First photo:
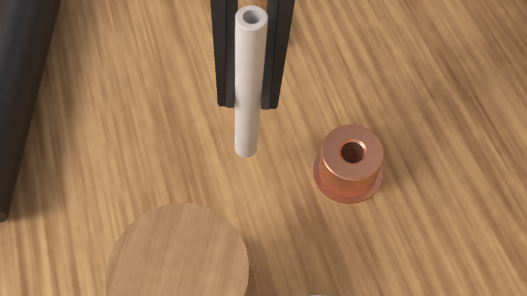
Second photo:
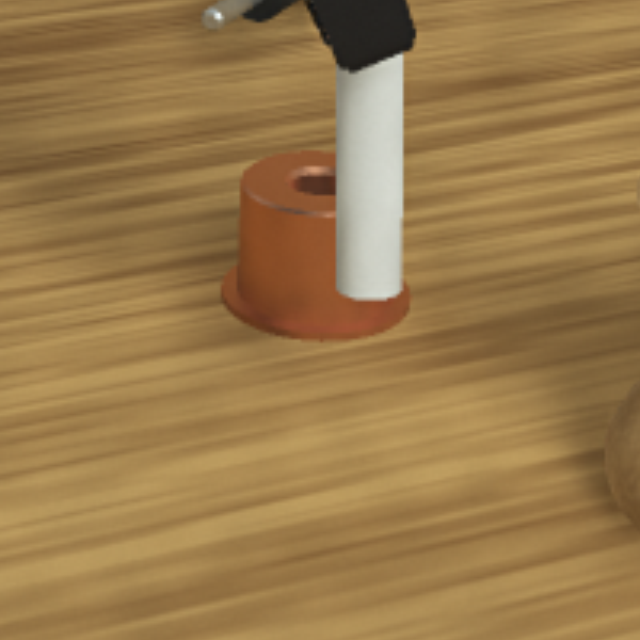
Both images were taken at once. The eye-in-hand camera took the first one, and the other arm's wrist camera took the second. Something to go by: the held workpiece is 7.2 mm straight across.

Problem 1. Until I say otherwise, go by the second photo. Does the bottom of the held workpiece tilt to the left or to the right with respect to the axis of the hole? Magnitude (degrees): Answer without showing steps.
right, 2.8 degrees

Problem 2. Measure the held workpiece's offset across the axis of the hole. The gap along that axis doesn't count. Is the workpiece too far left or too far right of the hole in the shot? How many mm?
Right, 6.3 mm

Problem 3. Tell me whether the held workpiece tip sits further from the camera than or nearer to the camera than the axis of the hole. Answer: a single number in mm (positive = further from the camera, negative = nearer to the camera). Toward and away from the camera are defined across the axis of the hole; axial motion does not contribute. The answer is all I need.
-34.0

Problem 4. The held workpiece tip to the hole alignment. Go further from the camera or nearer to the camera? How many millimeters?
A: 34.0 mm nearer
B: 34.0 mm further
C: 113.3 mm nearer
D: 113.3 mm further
B

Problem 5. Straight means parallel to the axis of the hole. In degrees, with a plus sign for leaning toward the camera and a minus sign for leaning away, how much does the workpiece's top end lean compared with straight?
-4.8°

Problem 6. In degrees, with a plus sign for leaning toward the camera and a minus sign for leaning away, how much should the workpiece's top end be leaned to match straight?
+4.8°
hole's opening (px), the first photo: (352, 151)
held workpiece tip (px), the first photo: (245, 147)
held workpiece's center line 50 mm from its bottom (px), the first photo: (250, 50)
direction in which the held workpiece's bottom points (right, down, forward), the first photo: [-0.05, 0.47, 0.88]
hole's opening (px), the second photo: (320, 180)
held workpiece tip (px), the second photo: (369, 287)
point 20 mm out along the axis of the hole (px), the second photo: (328, 31)
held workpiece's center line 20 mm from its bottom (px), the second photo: (369, 114)
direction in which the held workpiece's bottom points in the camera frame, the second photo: [0.03, 0.96, 0.26]
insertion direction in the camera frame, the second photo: [-0.01, 0.94, 0.35]
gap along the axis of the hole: 2.1 mm
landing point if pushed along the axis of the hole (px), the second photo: (368, 305)
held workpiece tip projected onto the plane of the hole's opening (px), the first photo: (246, 150)
